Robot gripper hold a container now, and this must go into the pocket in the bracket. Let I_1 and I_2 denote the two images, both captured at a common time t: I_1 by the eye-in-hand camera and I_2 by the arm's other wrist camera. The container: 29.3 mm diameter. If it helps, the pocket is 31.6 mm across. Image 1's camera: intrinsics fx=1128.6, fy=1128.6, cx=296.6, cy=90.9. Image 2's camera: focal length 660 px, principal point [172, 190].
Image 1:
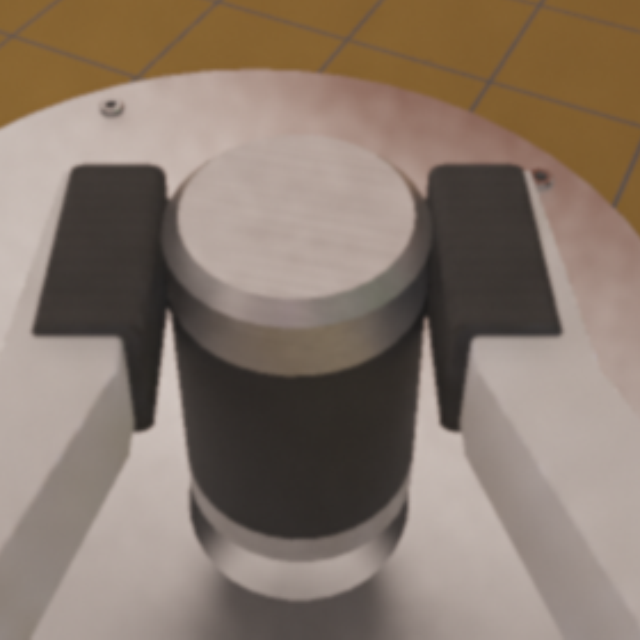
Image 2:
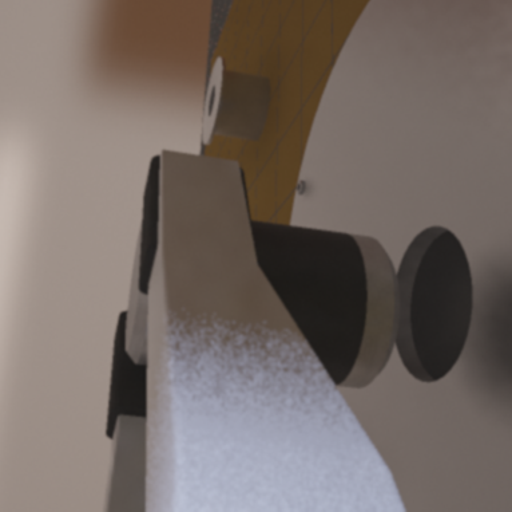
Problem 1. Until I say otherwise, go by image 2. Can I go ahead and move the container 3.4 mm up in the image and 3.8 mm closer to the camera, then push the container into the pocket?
No. That move goes the wrong way. Move the container 3.4 mm up in the image and 3.8 mm farther from the camera. Then guide it straight in.
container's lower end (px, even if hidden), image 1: [300, 466]
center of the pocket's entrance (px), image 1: [298, 493]
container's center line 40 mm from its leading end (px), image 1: [296, 252]
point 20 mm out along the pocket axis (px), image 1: [299, 405]
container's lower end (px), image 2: [369, 311]
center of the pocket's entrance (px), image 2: [427, 302]
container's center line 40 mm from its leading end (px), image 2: [168, 286]
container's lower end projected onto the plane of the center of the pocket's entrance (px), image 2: [436, 320]
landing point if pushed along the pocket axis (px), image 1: [300, 525]
